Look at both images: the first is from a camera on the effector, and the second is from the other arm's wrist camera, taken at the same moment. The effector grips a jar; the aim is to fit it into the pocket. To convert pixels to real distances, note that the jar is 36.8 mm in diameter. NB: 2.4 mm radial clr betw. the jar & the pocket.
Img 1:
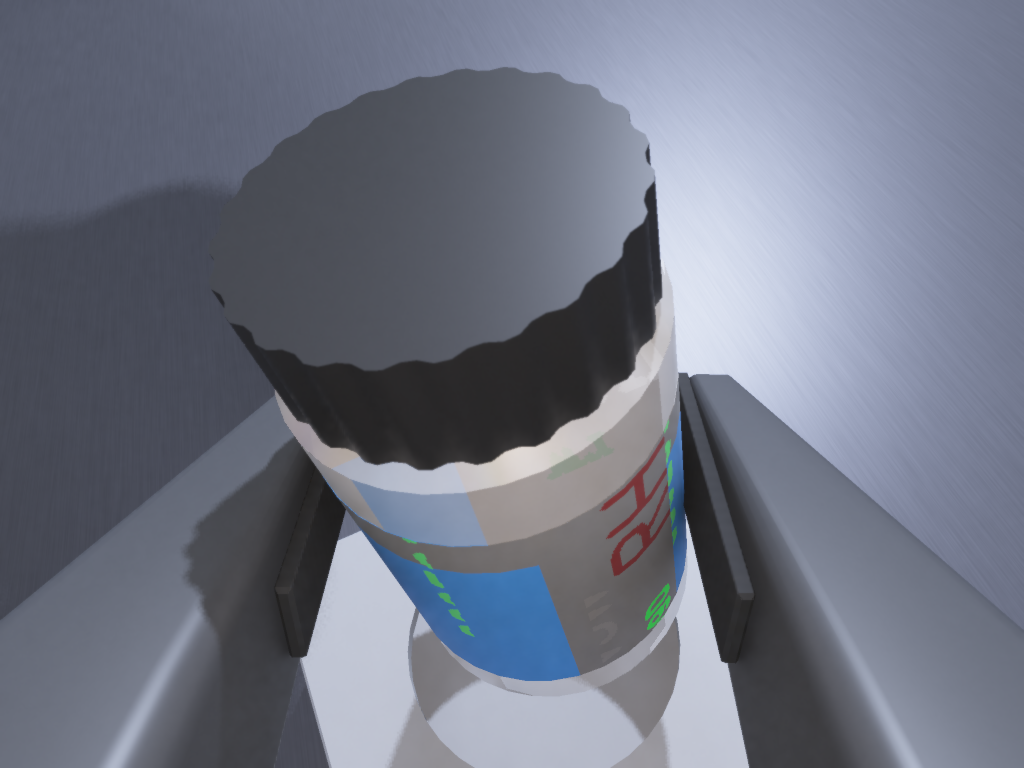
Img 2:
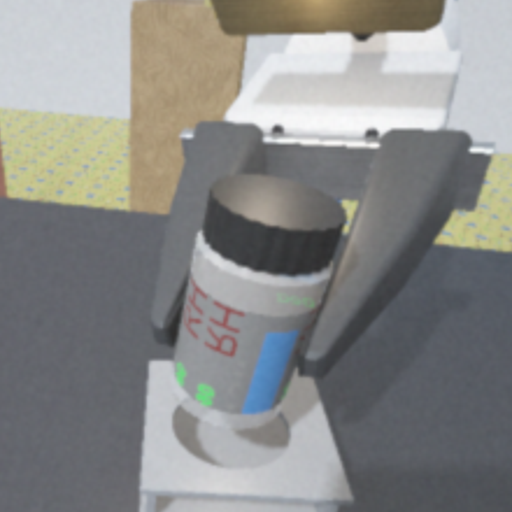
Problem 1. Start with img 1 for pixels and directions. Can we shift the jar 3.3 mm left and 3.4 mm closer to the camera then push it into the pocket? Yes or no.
No. Swing the jar's rear end 5° right, pivoting on its bottom. Then make that move, and push it straight in.
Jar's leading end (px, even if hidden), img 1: [553, 565]
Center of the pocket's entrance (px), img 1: [542, 636]
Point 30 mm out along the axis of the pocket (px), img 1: [524, 545]
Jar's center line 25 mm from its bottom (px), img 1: [520, 470]
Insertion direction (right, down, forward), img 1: [0.10, 0.63, 0.77]
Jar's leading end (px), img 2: [225, 392]
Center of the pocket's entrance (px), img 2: [230, 425]
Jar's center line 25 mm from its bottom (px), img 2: [242, 330]
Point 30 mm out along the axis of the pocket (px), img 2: [243, 355]
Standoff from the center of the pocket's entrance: 16.2 mm
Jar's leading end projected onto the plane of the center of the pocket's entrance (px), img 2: [219, 428]
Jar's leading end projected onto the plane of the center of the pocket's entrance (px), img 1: [560, 611]
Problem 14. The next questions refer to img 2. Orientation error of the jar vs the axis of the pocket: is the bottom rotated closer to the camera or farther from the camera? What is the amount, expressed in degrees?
1° farther
